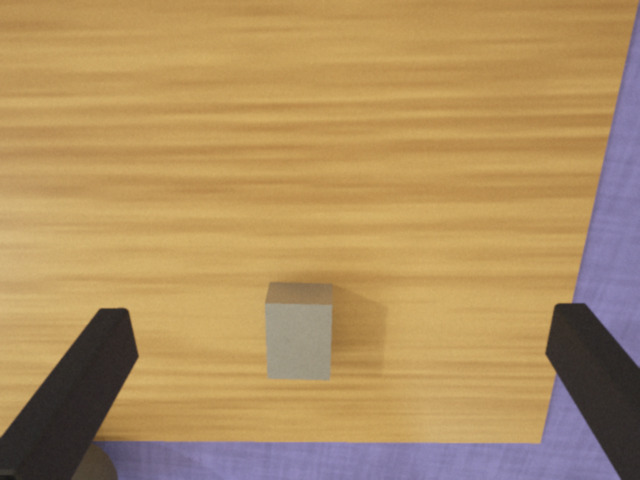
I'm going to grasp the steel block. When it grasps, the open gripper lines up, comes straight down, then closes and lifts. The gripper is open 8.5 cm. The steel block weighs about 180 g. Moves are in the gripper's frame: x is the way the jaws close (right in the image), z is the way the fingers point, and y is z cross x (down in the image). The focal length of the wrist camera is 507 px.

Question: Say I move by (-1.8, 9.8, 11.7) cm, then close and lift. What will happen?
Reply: It's held firmly, and lifts cleanly.
